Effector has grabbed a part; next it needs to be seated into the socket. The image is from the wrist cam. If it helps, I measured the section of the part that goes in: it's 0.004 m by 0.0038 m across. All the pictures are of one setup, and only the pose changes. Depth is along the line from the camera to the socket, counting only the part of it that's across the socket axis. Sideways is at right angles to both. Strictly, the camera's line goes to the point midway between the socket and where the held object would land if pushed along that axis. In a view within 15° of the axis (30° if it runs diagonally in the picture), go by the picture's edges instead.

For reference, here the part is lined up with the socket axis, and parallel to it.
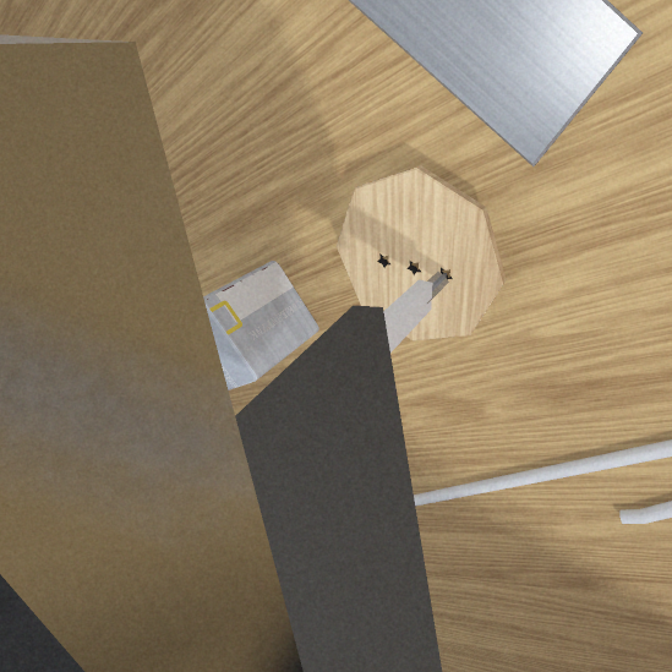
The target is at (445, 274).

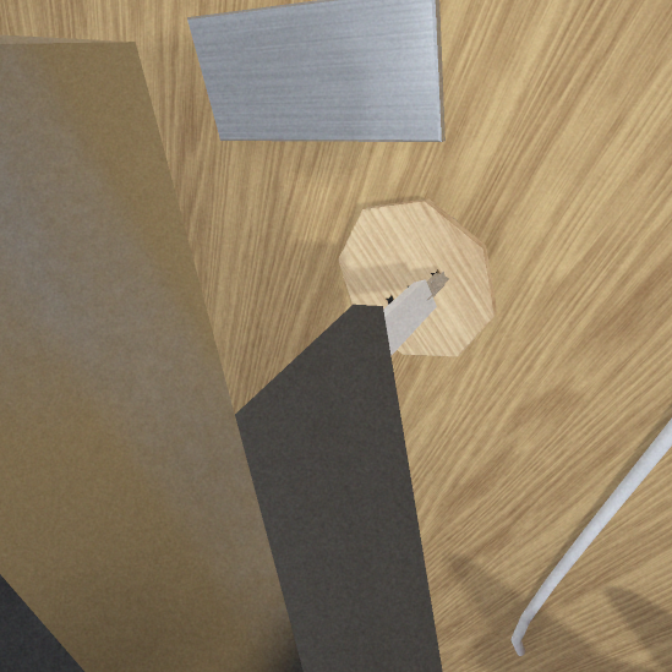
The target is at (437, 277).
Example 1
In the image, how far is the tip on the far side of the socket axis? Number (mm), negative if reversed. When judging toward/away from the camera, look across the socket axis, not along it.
-3.8
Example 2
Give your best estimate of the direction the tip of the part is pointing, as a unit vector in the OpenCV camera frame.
[0.40, -0.49, 0.77]

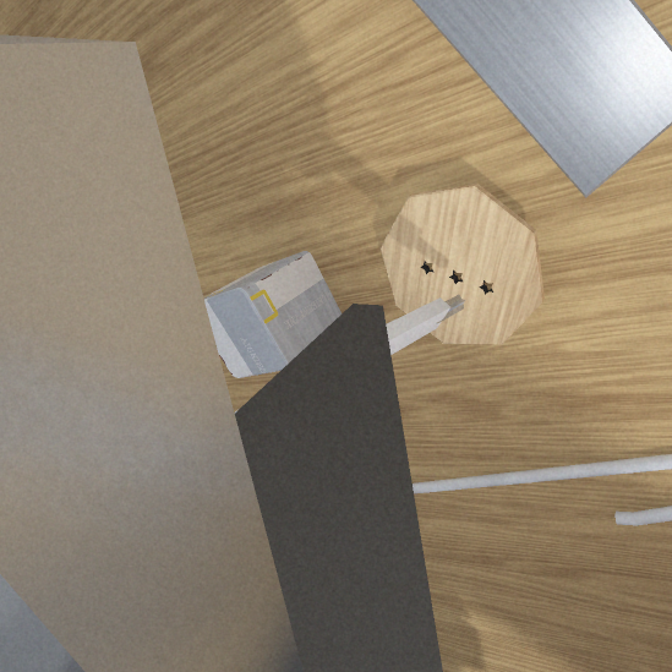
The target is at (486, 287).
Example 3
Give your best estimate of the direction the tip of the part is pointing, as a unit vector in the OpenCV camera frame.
[0.53, -0.33, 0.78]

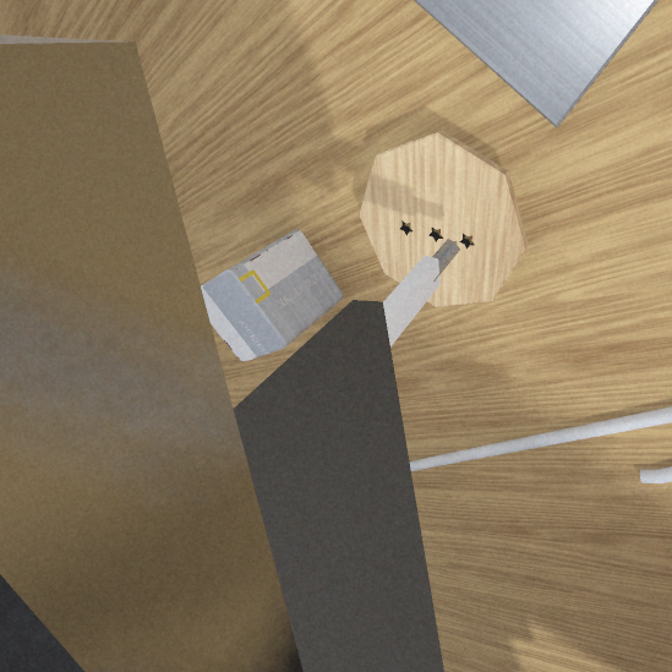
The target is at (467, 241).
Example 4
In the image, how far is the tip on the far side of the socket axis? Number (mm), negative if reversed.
-2.9
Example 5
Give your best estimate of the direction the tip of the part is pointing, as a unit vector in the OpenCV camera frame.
[0.47, -0.66, 0.58]

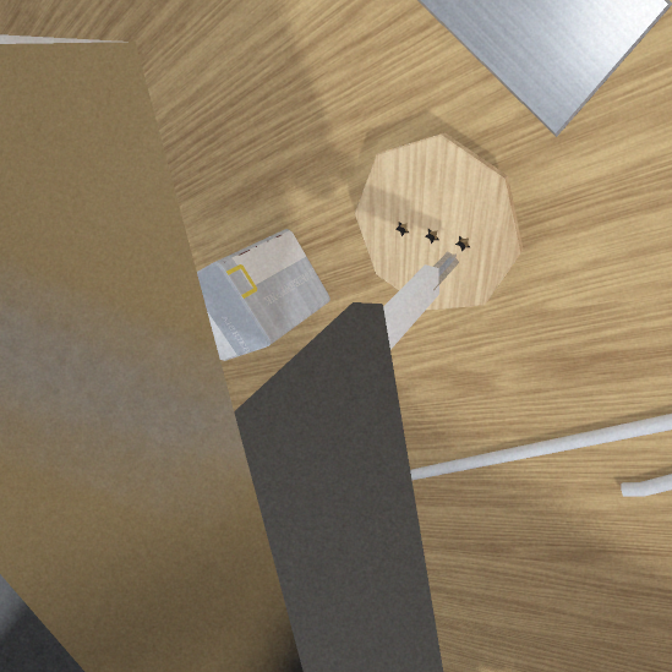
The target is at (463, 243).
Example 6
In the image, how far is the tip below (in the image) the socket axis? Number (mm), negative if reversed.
+0.1
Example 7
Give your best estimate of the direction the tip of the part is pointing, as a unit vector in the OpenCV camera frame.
[0.47, -0.60, 0.65]

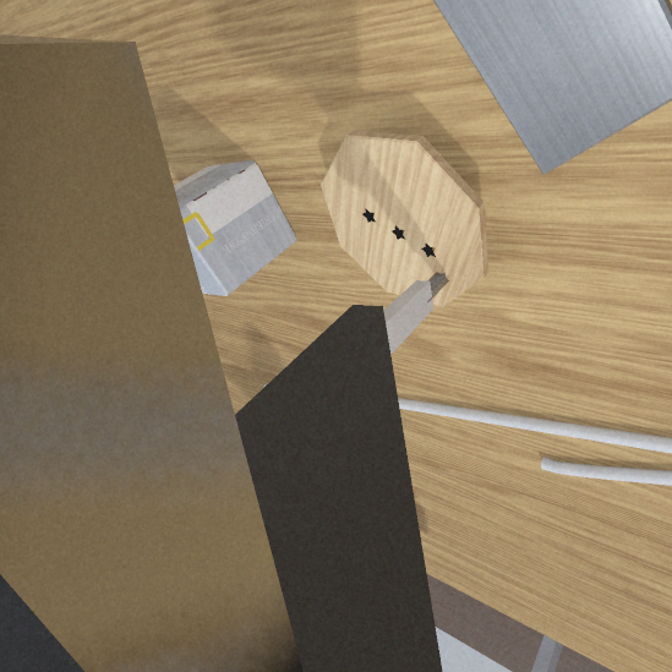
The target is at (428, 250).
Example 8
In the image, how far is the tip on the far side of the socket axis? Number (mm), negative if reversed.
+3.5
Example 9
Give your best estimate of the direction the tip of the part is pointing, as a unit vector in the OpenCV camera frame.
[0.40, -0.49, 0.77]
